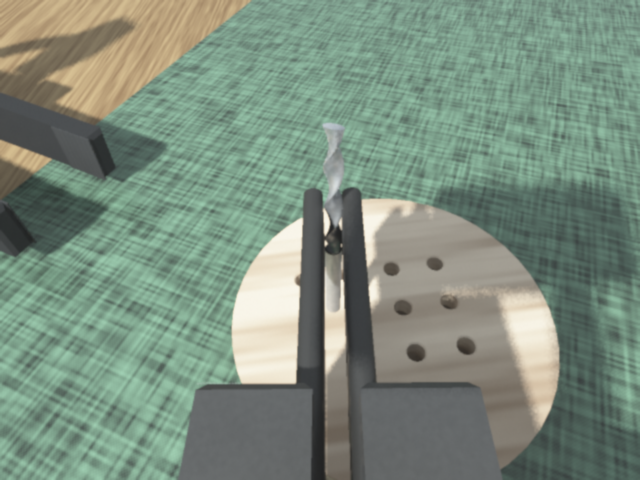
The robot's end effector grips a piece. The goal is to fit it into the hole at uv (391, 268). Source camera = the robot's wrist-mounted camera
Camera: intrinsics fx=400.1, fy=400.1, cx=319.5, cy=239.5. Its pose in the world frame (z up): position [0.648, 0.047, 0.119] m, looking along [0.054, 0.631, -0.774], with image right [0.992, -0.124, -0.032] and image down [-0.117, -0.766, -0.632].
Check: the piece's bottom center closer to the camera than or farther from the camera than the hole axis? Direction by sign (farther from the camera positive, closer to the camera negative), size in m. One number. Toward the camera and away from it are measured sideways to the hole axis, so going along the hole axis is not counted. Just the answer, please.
-0.0212

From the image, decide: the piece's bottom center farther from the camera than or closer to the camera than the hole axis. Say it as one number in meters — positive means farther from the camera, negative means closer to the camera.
-0.0212

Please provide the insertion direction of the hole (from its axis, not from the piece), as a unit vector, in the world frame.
[0.00, 0.00, -1.00]

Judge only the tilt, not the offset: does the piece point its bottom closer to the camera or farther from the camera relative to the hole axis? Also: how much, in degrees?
Closer, 1 degree

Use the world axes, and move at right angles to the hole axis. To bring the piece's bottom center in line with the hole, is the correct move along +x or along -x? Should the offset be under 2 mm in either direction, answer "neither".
+x

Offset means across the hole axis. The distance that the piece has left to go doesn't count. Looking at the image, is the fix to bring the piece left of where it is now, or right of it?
The fix is to bring it right.

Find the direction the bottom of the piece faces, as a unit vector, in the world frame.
[-0.01, -0.02, -1.00]
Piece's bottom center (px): [333, 307]
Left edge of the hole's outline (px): [383, 267]
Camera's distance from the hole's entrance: 12.2 cm
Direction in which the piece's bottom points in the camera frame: [0.02, 0.65, 0.76]
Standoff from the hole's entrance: 0.0101 m
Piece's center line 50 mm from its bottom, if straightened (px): [331, 145]
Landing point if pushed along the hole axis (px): [333, 325]
